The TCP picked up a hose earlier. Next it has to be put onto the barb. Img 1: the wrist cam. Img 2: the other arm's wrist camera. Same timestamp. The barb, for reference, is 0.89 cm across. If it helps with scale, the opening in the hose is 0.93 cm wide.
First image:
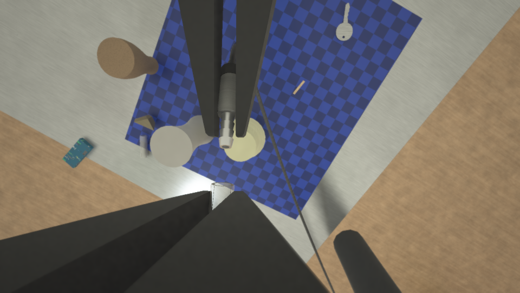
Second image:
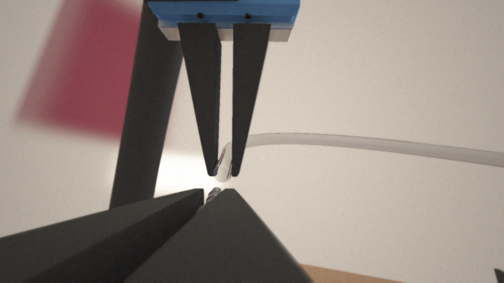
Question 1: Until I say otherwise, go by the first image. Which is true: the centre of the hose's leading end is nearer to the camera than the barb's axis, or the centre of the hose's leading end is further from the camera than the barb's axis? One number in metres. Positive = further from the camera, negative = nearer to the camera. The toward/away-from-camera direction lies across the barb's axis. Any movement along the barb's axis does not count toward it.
0.0000
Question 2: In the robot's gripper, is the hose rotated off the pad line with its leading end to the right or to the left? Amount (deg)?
0 degrees
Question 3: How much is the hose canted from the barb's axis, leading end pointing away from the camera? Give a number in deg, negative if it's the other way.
0
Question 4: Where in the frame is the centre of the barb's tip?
(225, 147)
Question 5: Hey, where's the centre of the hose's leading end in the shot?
(222, 184)
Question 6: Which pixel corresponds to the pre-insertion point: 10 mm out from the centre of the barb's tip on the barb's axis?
(224, 163)
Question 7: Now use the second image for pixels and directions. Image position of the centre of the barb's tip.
(216, 192)
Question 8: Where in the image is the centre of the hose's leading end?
(222, 174)
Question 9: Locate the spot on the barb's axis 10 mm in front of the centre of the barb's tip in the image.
(219, 183)
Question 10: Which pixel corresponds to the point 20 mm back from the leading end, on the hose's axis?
(225, 163)
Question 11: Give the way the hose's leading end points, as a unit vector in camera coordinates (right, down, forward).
[-0.01, 0.32, -0.95]
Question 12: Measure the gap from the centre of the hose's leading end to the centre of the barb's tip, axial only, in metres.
0.0223
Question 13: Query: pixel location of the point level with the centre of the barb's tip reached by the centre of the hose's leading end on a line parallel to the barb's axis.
(216, 192)
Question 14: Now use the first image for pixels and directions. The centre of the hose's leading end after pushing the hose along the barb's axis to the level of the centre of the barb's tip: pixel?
(225, 147)
